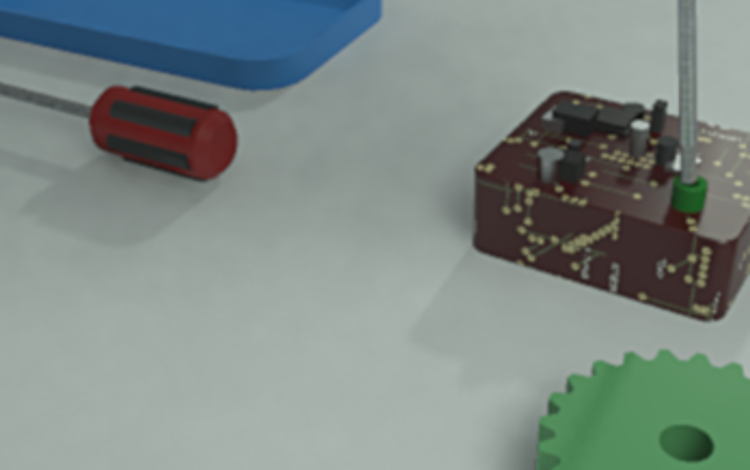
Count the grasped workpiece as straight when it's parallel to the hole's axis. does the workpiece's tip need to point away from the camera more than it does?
yes
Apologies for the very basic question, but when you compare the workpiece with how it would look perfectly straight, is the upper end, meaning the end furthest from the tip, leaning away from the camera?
Yes
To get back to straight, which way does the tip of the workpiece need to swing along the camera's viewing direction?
Away from the camera
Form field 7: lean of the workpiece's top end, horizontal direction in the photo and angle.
Left, 8°
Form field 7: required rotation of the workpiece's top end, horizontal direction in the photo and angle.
Right, 8°
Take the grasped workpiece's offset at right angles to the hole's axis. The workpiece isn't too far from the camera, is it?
No, it isn't.
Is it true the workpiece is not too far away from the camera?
Yes
